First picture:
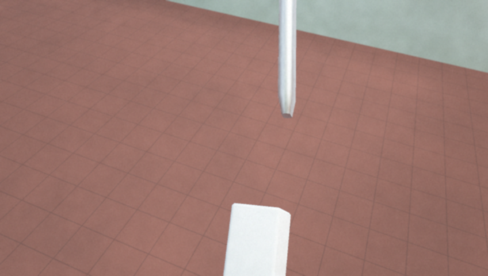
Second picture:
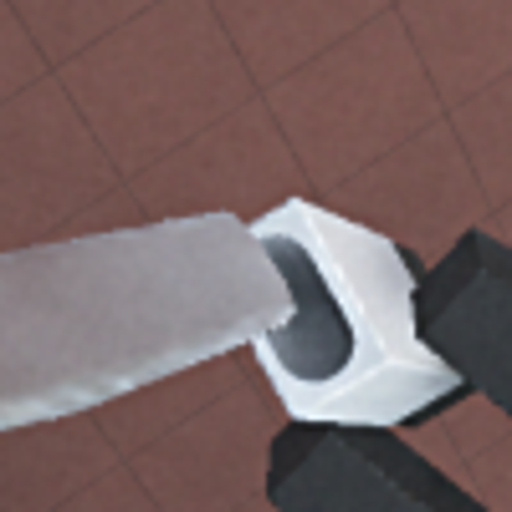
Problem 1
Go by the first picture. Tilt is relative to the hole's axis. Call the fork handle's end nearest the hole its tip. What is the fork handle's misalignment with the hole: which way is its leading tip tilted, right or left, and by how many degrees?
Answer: Right, 5 degrees

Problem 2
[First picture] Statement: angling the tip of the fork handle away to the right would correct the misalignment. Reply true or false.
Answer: false

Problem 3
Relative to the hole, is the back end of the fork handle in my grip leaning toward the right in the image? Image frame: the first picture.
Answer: No

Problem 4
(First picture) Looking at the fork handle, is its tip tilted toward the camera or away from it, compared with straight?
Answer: away

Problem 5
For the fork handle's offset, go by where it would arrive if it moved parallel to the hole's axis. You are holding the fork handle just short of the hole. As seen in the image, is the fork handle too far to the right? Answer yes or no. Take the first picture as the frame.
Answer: Yes
